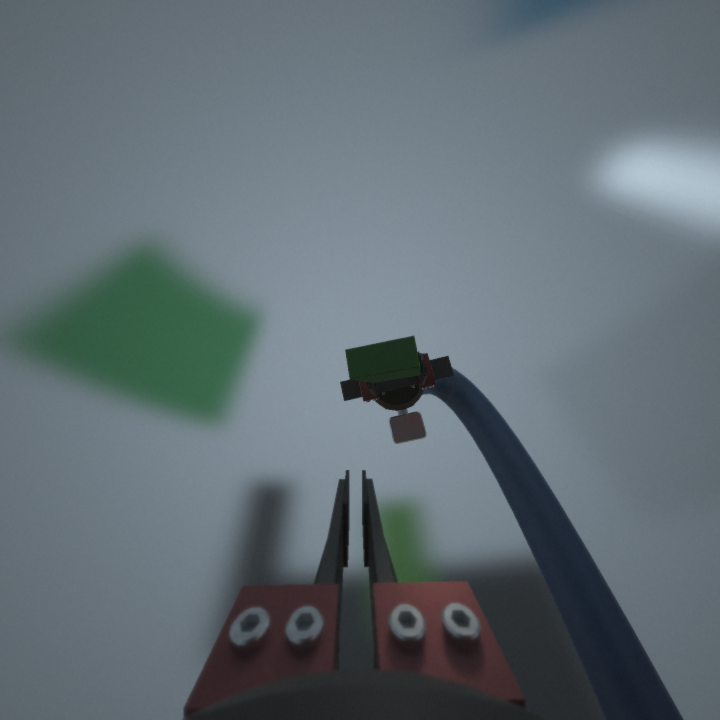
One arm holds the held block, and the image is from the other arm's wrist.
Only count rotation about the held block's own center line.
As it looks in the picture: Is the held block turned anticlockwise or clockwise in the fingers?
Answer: clockwise
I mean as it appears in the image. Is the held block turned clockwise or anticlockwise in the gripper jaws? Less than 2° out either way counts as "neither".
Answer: clockwise
